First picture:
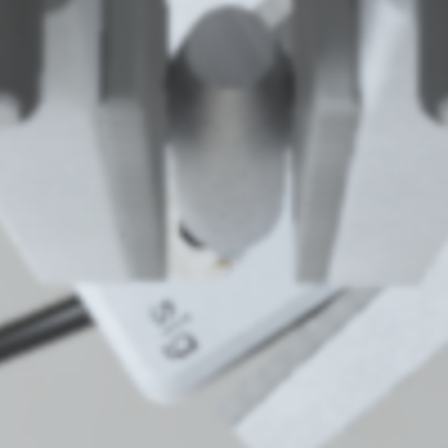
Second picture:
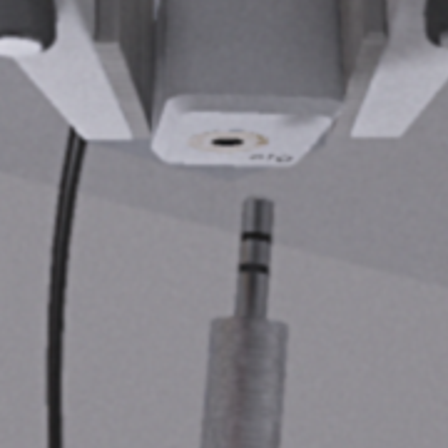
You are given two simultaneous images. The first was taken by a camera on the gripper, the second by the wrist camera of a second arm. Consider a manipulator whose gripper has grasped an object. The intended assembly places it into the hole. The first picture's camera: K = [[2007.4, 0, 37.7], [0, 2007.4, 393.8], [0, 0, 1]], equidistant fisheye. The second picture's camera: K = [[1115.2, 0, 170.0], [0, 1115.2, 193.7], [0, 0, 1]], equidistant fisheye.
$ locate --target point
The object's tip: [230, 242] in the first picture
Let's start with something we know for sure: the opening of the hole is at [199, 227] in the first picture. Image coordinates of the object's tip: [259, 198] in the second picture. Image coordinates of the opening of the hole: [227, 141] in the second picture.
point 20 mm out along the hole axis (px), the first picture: [196, 191]
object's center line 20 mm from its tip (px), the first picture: [230, 176]
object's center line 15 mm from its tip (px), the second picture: [249, 333]
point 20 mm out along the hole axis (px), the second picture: [229, 320]
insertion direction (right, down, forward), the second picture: [0.00, -0.98, 0.22]
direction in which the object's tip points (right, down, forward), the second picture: [0.09, -0.95, 0.28]
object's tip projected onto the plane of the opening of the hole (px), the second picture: [257, 140]
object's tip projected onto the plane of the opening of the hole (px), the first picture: [229, 252]
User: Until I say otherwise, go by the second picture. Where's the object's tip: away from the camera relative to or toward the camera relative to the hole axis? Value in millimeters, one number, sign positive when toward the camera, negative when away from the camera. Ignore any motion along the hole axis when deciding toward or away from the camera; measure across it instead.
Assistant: 0.4
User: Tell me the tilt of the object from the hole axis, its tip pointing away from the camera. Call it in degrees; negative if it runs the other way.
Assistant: 4
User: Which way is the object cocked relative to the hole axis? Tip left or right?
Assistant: right
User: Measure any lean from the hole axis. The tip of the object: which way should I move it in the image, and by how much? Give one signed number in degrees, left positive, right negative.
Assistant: 5°
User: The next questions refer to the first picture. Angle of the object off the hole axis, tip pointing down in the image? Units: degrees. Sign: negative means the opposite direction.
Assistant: 7
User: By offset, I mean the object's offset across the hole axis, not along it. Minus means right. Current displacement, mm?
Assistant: -2.6 mm
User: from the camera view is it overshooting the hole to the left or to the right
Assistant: to the right
